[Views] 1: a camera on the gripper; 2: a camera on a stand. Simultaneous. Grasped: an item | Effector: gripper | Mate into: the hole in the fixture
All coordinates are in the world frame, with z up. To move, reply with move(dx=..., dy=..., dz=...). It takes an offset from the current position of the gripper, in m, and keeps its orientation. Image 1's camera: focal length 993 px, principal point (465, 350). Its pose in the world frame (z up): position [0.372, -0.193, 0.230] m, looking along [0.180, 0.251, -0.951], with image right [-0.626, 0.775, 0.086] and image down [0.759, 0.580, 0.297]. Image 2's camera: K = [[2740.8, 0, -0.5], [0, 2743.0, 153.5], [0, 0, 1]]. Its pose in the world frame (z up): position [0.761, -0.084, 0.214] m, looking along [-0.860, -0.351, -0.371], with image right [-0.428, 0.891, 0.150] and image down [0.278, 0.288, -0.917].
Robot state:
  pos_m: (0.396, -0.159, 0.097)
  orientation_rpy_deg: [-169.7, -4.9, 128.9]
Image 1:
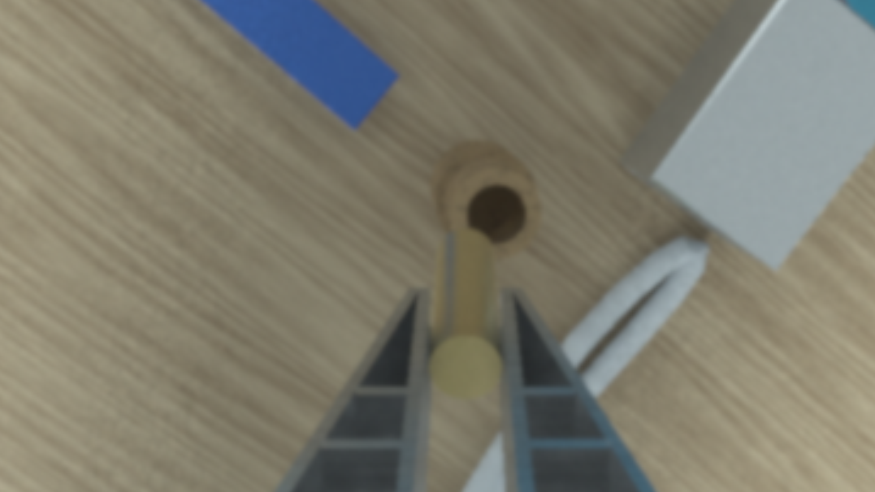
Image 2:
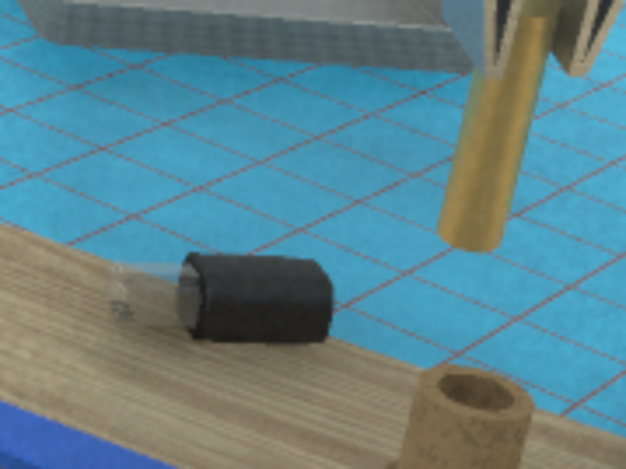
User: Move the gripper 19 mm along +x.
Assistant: move(dx=0.019, dy=0.000, dz=0.000)
